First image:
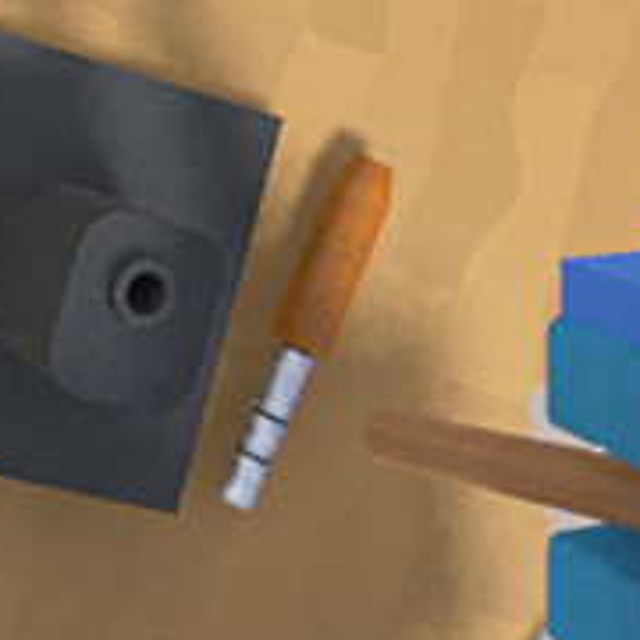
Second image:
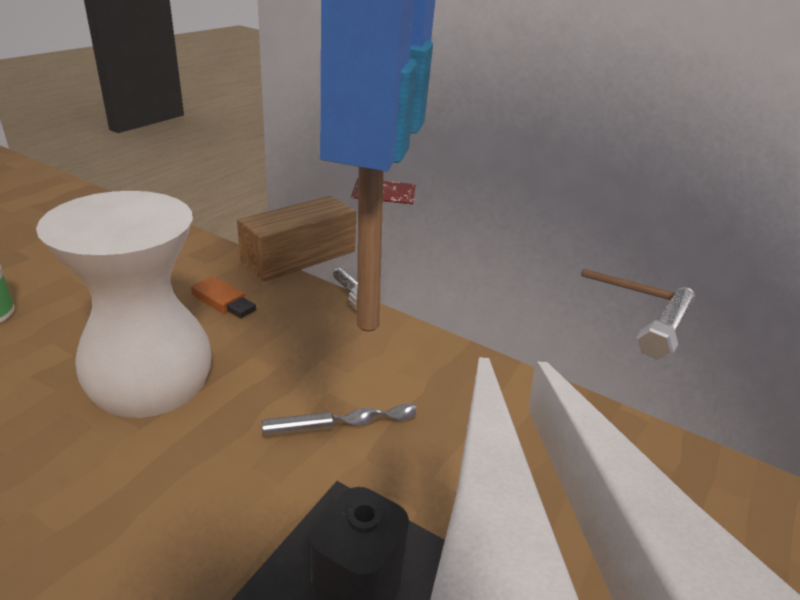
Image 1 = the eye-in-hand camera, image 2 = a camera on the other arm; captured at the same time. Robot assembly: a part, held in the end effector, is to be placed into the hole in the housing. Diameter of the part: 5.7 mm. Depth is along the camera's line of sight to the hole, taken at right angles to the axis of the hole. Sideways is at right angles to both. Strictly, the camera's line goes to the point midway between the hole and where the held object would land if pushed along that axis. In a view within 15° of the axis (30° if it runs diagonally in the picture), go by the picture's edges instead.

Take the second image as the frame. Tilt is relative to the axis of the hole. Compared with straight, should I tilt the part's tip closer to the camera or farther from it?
Farther from the camera.
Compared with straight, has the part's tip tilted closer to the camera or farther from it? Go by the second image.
Closer to the camera.
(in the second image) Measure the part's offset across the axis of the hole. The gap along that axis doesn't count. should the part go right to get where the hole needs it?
yes
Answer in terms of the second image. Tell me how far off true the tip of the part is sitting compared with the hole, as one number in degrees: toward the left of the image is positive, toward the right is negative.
-2°
